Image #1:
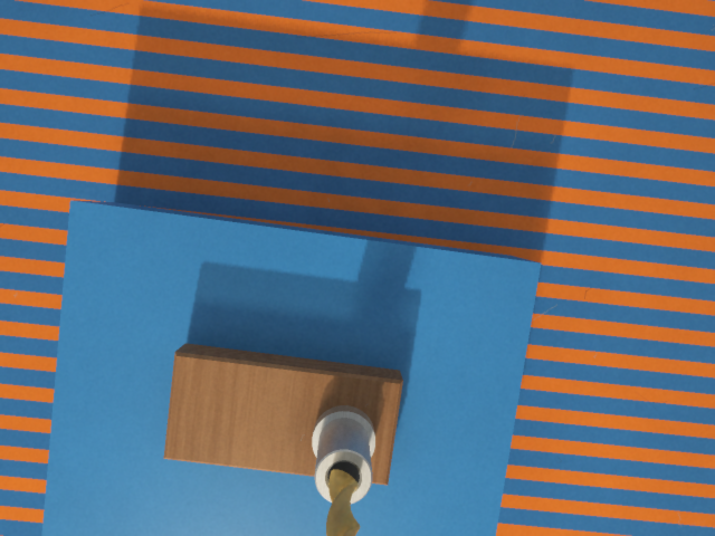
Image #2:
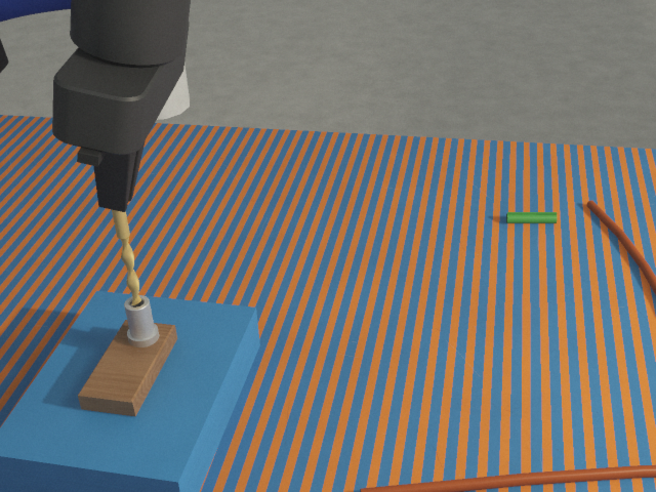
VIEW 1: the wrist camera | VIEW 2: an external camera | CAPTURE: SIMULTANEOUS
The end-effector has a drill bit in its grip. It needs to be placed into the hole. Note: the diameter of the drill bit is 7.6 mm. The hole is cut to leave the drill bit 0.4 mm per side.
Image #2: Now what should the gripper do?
It's lined up and straight, so slide it straight in.
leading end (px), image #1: [343, 478]
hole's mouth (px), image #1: [343, 478]
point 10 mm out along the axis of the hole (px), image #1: [343, 497]
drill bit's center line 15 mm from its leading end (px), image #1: [343, 509]
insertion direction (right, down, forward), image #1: [-0.02, -0.10, 0.99]
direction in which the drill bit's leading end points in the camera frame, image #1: [-0.02, -0.10, 0.99]
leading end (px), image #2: [136, 302]
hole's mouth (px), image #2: [136, 302]
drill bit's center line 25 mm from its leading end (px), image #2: [130, 268]
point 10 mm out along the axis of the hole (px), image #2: [133, 289]
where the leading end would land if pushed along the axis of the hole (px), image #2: [136, 302]
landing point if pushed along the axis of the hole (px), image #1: [343, 478]
